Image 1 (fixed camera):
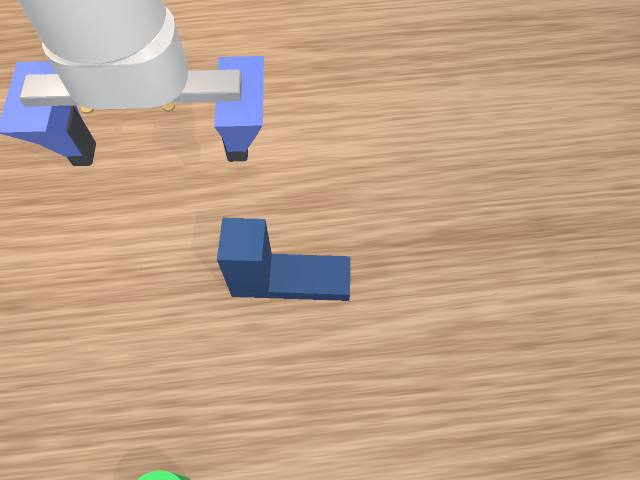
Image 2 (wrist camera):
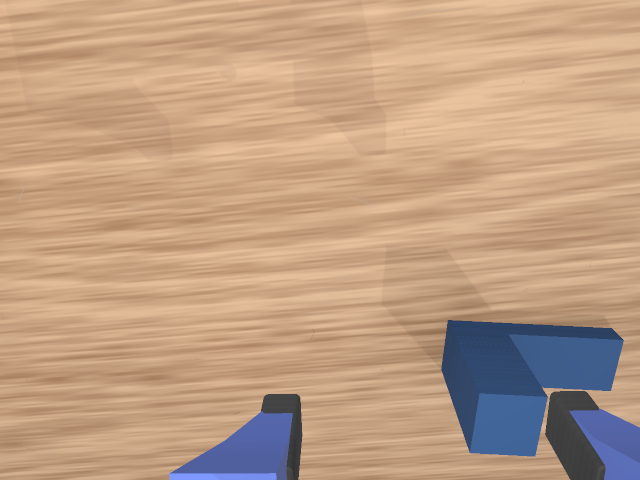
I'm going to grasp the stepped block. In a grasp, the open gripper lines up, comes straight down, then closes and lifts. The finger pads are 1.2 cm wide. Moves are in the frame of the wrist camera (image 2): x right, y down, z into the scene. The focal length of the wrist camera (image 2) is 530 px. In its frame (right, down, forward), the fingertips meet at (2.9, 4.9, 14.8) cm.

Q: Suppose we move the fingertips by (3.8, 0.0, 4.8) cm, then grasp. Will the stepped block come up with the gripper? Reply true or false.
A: true
